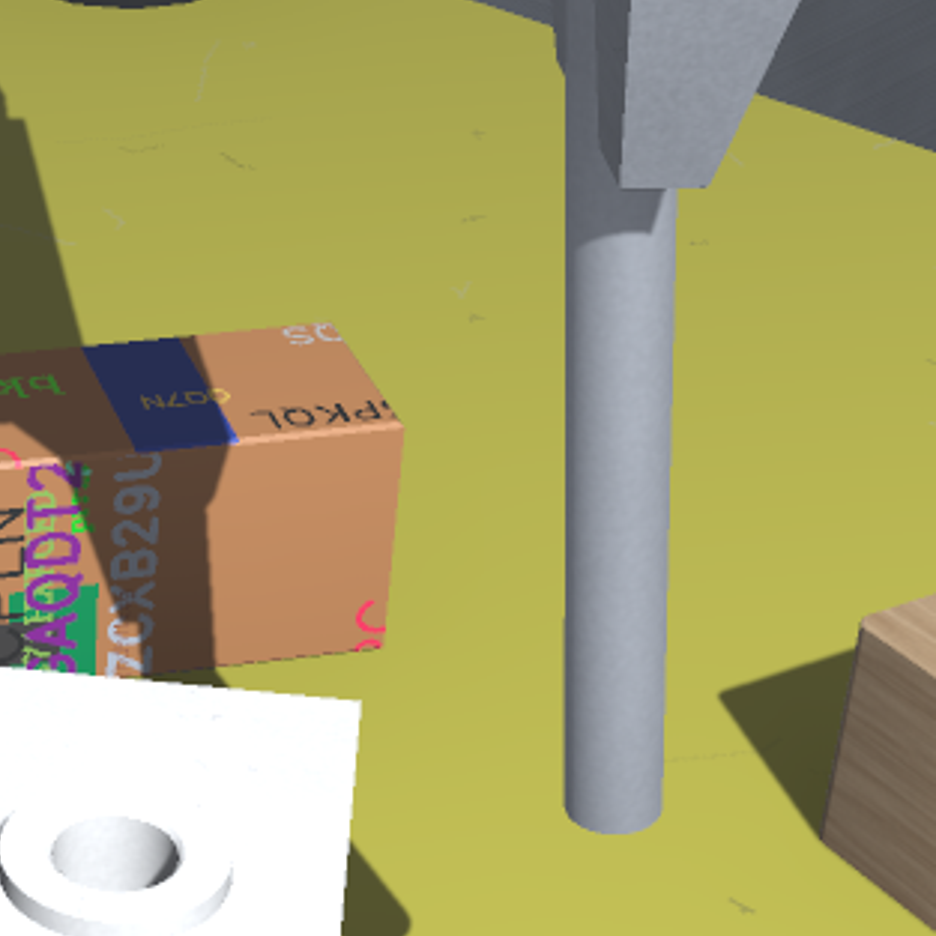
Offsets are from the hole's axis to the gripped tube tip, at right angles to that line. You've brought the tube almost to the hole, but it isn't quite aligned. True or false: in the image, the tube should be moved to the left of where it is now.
True

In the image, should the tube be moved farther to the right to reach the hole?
No

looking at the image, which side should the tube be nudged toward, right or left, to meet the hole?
left

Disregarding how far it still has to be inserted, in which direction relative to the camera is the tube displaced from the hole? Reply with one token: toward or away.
away

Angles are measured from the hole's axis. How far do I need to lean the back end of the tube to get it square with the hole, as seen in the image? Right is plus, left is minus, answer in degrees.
6°
